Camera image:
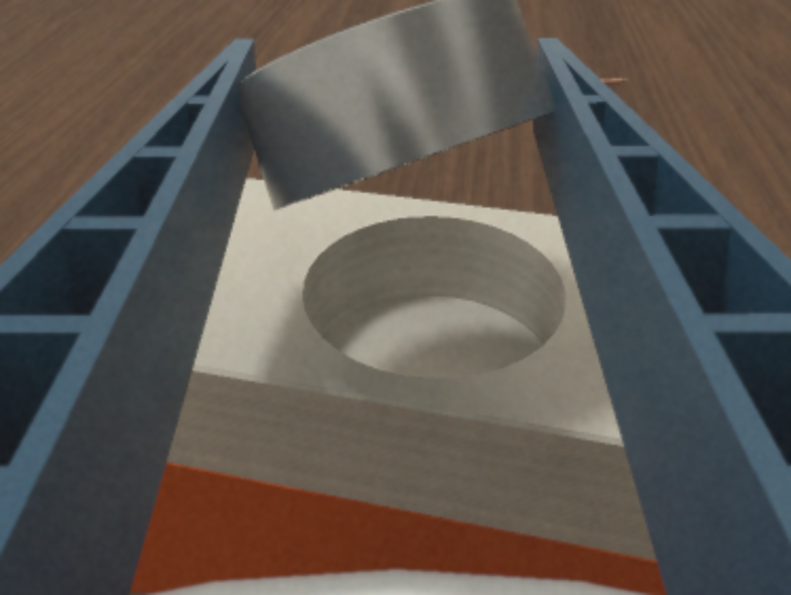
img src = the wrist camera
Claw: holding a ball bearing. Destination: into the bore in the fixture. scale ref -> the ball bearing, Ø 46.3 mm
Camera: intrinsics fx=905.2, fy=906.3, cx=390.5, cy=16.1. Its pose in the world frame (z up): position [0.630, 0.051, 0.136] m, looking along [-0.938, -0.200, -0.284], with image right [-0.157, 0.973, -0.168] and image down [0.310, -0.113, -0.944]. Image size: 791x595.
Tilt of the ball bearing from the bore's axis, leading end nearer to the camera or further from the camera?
Nearer

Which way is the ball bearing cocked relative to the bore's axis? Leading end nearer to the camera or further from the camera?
Nearer

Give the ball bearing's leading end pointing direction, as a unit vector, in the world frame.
[0.39, 0.25, -0.89]

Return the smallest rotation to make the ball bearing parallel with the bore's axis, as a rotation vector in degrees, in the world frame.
[-24, 24, -4]

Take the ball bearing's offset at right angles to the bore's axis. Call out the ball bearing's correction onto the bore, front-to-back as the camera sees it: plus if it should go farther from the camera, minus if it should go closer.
+12.8 mm

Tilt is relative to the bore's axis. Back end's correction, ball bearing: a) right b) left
a

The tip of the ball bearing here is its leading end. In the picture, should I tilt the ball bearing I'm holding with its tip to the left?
Yes

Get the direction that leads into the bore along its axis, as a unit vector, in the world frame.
[-0.01, -0.17, -0.99]

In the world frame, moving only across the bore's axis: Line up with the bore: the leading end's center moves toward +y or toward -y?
+y

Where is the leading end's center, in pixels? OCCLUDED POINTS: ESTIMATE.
(416, 160)

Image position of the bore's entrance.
(433, 286)

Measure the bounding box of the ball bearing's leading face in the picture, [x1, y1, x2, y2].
[274, 110, 558, 210]

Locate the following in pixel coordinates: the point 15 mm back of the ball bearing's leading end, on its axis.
(384, 69)

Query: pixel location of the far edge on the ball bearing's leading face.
(439, 153)

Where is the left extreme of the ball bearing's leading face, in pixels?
(275, 210)

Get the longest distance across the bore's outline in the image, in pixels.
263 px

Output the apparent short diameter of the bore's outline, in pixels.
160 px

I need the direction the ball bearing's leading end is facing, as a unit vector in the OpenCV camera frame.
[0.33, 0.93, -0.16]

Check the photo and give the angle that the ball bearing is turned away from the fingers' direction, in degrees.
117.2°

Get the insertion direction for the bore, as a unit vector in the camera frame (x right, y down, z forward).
[0.00, 0.95, 0.33]

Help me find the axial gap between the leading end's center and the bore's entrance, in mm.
32.0 mm

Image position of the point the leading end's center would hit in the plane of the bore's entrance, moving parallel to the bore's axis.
(415, 332)

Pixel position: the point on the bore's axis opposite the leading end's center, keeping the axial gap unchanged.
(435, 124)

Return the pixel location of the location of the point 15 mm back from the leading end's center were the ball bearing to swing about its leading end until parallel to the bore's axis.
(416, 70)

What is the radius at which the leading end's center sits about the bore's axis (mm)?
13.1 mm
